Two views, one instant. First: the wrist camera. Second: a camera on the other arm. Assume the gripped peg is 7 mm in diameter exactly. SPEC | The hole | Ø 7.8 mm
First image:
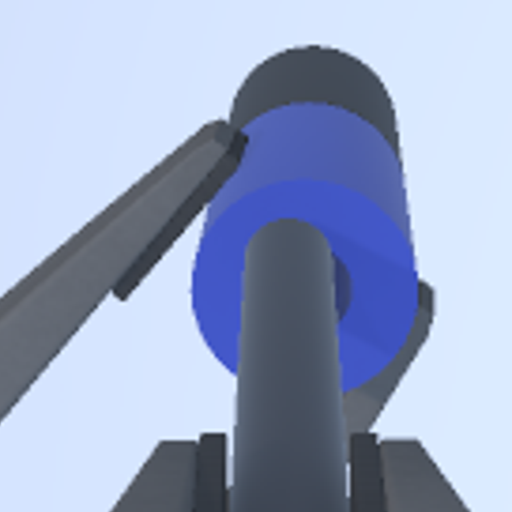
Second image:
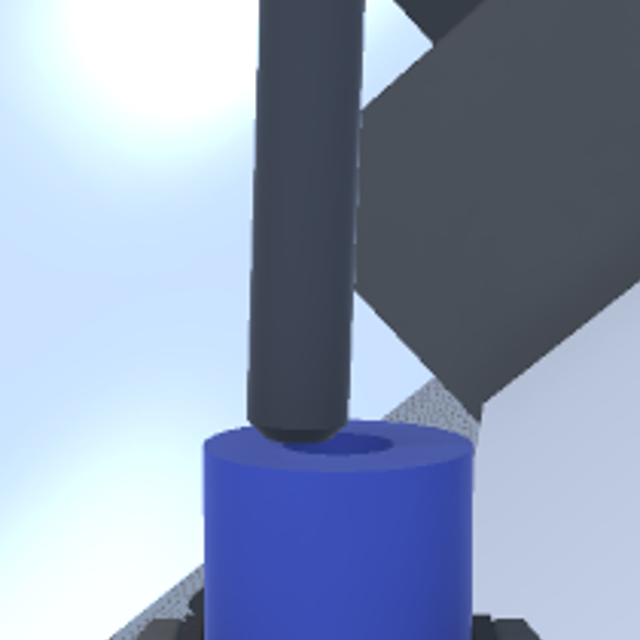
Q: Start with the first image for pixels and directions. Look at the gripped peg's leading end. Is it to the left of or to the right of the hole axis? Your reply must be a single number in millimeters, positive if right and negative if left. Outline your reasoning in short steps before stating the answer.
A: Leading end at (288, 256), hole at (304, 290)
Gap along the axis ≈ 0.2 mm
Pushed straight in, it lands at (288, 255)
Its miss has a component of 16.2 px left
Scale that way ≈ 12.4 px/mm
Offset = 16.2 / 12.4 = 1.3 mm
Final answer: -1.3
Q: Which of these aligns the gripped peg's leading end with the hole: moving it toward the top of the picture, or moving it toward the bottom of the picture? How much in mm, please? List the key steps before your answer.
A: Leading end at (288, 256), hole at (304, 290)
Gap along the axis ≈ 0.2 mm
Pushed straight in, it lands at (288, 255)
Its miss has a component of 34.4 px toward the top of the picture
Scale that way ≈ 12.0 px/mm
Offset = 34.4 / 12.0 = 2.9 mm
Final answer: 2.9 mm down
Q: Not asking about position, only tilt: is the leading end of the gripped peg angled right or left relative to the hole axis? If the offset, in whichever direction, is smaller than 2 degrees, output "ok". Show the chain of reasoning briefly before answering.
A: Leading end at (288, 256)
50 mm back along its center line: (289, 495)
If it were straight, that would be at (271, 469)
The difference has a component of 18.4 px right
At about 16.96 px/mm, that's 18.4 / 16.96 = 1.1 mm
Its rear end leans asin(1.1 / 50) = 1° that way, so its leading end points left
Final answer: ok
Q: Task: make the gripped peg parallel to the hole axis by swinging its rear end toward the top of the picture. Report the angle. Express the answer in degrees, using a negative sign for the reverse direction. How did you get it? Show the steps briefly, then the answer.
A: Leading end at (288, 256)
50 mm back along its center line: (289, 495)
If it were straight, that would be at (271, 469)
The difference has a component of 26.6 px toward the bottom of the picture
At about 16.08 px/mm, that's 26.6 / 16.08 = 1.7 mm
Its rear end leans asin(1.7 / 50) = 2° that way, so its leading end points toward the top of the picture
Final answer: 2
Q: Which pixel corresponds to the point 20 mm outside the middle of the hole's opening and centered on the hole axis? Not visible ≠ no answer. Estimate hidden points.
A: (300, 363)
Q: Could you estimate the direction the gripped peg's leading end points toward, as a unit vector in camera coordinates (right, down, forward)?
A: [0.00, -0.24, 0.97]
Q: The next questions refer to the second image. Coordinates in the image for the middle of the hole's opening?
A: (338, 443)
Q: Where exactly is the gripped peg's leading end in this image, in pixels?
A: (296, 436)
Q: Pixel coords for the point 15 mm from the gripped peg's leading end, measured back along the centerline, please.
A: (304, 217)
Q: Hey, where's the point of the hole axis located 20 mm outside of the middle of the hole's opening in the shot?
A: (338, 147)
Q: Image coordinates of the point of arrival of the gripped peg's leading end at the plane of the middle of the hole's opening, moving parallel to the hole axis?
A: (296, 439)
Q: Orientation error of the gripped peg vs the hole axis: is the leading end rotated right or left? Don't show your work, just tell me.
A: left
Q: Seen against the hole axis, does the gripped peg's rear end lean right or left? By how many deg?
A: 2 degrees right
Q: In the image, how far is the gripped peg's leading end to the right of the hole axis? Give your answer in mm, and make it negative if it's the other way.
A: -2.8
